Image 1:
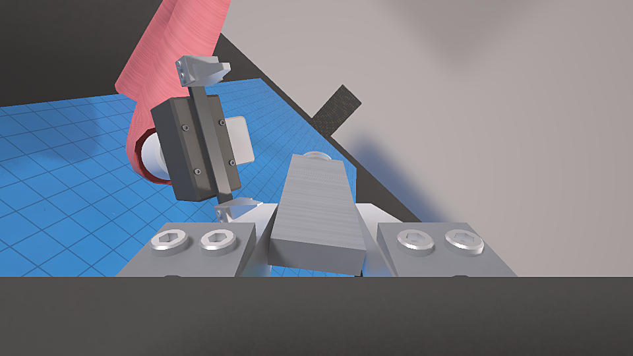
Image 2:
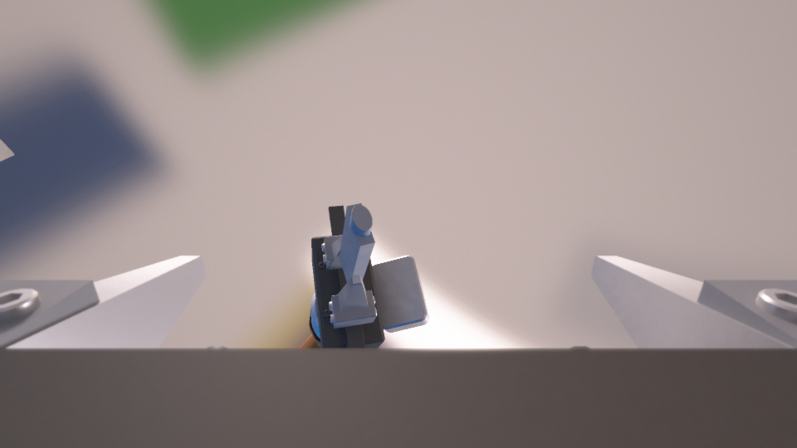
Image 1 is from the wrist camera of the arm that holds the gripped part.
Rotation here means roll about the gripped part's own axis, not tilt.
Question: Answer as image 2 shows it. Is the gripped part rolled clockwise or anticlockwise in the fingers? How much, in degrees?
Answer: Anticlockwise, 8°
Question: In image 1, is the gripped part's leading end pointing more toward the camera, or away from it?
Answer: Away
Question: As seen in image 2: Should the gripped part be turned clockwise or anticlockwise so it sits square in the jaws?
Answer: Clockwise
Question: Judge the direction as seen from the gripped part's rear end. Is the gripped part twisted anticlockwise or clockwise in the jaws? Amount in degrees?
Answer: Clockwise, 8°
